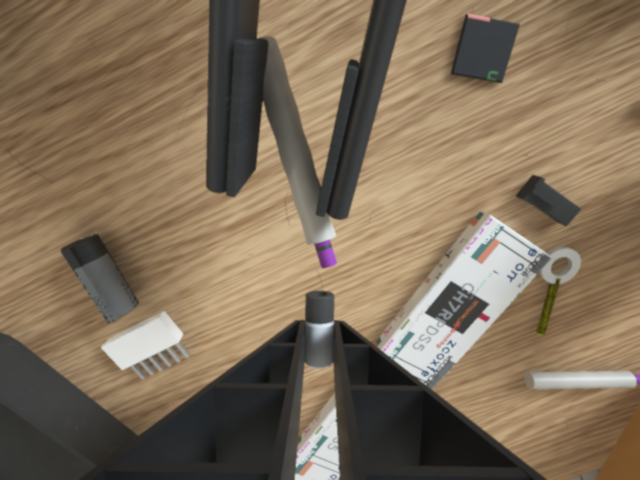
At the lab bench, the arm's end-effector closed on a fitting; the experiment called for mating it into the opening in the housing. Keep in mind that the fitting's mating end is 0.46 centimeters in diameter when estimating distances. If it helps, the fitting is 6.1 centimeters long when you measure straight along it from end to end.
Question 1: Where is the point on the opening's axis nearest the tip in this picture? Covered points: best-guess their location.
(320, 256)
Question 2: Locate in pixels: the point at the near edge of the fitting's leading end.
(329, 267)
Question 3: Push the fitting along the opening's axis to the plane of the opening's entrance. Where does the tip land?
(328, 308)
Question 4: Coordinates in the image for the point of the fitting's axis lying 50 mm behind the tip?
(274, 86)
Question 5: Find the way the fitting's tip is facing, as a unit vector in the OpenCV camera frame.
[0.29, 0.95, 0.12]
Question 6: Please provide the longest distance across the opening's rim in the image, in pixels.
15 px
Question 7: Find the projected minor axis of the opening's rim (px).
4 px
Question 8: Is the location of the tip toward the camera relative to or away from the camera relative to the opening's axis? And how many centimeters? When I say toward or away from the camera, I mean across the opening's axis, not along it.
Toward, 1.5 cm
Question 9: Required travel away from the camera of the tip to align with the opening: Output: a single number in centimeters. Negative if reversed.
1.5
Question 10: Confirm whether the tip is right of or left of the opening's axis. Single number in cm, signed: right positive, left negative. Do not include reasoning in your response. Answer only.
0.3
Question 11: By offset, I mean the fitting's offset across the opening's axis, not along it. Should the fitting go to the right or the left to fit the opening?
It should go to the left.
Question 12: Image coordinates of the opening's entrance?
(319, 293)
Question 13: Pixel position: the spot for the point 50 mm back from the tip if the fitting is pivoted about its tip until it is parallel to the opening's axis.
(332, 78)
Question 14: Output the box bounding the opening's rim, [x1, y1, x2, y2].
[312, 291, 327, 295]
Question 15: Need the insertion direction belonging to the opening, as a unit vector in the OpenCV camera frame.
[-0.01, 0.99, 0.11]
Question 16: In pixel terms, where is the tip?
(329, 265)
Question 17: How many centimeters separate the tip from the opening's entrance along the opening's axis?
1.2 cm
